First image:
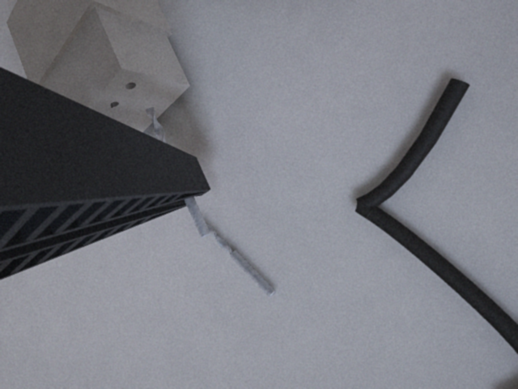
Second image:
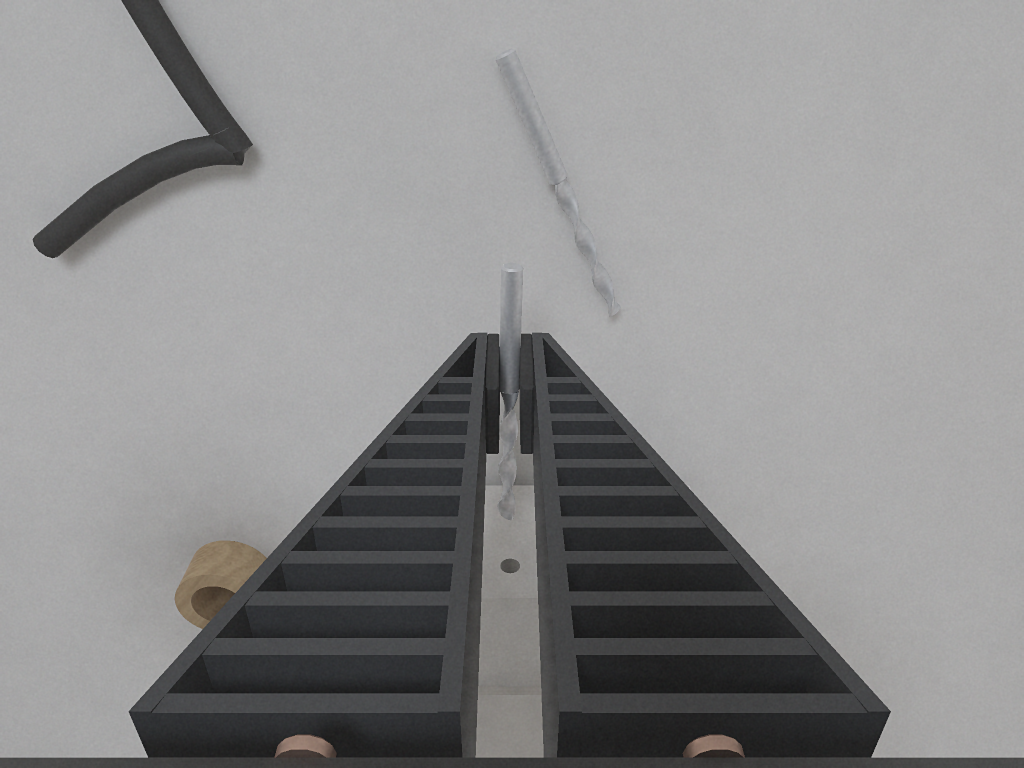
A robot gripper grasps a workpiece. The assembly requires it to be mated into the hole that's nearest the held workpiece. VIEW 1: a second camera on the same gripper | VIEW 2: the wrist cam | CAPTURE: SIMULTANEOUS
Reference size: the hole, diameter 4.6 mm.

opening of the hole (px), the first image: (130, 85)
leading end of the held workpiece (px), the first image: (149, 108)
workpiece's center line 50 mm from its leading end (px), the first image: (196, 215)
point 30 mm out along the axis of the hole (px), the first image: (157, 147)
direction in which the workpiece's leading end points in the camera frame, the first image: [-0.42, -0.90, 0.14]
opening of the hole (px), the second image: (510, 565)
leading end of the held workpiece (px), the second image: (506, 515)
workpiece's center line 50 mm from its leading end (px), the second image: (511, 312)
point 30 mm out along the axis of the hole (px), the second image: (510, 460)
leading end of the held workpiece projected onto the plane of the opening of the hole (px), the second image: (506, 552)
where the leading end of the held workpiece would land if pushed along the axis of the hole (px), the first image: (139, 86)
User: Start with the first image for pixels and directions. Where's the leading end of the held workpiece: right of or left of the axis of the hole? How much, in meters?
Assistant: right, 0.0035 m
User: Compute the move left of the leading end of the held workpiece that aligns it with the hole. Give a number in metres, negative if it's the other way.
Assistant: 0.0035
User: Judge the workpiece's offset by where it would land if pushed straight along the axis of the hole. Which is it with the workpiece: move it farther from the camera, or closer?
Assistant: Move it closer to the camera, 2.4 mm.
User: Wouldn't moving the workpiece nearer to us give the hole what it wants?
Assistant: Yes
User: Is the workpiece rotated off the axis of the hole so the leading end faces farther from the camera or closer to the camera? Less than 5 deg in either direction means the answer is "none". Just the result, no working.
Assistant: none
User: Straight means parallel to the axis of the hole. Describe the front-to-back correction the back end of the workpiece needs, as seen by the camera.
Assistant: Leaning toward the camera
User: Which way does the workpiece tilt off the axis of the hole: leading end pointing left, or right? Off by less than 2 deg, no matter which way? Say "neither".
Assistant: neither
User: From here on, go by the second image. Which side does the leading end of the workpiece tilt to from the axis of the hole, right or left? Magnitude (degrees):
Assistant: left, 1 deg
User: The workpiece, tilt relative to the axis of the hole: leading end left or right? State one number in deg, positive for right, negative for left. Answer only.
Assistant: -1
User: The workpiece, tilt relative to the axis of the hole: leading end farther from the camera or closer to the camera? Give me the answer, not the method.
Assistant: closer
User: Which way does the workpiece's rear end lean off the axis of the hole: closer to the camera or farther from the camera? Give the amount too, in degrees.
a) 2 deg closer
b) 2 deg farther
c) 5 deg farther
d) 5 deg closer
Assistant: b
